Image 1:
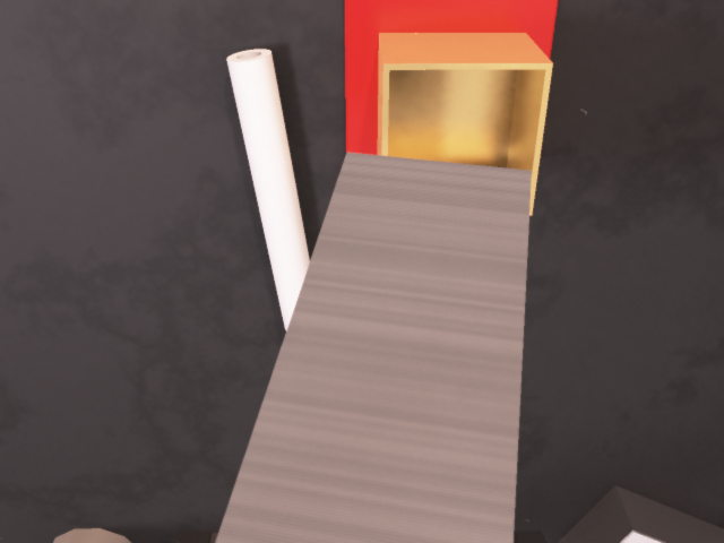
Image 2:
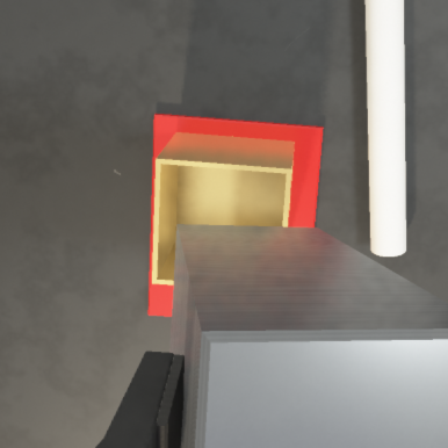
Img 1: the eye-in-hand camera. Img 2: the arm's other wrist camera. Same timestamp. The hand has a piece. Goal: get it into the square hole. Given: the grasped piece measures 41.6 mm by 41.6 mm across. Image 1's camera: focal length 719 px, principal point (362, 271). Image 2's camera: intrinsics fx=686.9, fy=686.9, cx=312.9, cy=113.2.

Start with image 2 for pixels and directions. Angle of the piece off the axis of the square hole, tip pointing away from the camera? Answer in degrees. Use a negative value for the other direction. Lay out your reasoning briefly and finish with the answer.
Tip at (244, 295)
50 mm back along its center line: (271, 346)
If it were straight, that would be at (222, 402)
The difference has a component of 59.1 px nearer to the camera
At about 3.96 px/mm, that's 59.1 / 3.96 = 14.9 mm
Its rear end leans asin(14.9 / 50) = 17° that way, so its tip points further from the camera
Answer: 17
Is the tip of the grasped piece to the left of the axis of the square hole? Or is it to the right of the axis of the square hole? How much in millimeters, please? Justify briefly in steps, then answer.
Tip at (244, 295), square hole at (220, 227)
Gap along the axis ≈ 52.1 mm
Pushed straight in, it lands at (258, 227)
Its miss has a component of 36.3 px to the right
Scale that way ≈ 2.71 px/mm
Offset = 36.3 / 2.71 = 13.4 mm
Answer: 13.4 mm right
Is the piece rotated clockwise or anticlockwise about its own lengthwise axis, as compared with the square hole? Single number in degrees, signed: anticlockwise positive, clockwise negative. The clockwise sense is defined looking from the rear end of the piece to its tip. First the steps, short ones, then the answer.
Across its tip, its midline runs from (176, 295) to (308, 295)
Matched to the square hole, that would run from (176, 295) to (308, 295)
So it's rolled about 0°
Answer: 0
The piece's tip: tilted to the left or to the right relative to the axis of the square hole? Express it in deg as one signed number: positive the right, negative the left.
-8
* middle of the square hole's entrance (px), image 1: (462, 143)
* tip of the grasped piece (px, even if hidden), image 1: (433, 225)
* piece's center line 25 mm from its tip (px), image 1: (419, 301)
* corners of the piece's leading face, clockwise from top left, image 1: (353, 153), (525, 170), (504, 288), (357, 270)
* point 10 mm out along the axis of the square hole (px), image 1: (466, 156)
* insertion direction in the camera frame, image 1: [-0.01, -0.52, 0.86]
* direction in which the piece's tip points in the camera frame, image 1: [0.19, -0.72, 0.67]
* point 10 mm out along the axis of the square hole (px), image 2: (216, 238)
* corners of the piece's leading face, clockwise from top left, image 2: (180, 227), (311, 230), (305, 361), (172, 364)
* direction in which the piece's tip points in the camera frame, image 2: [-0.22, 0.03, 0.97]
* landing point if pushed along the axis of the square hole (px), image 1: (416, 147)
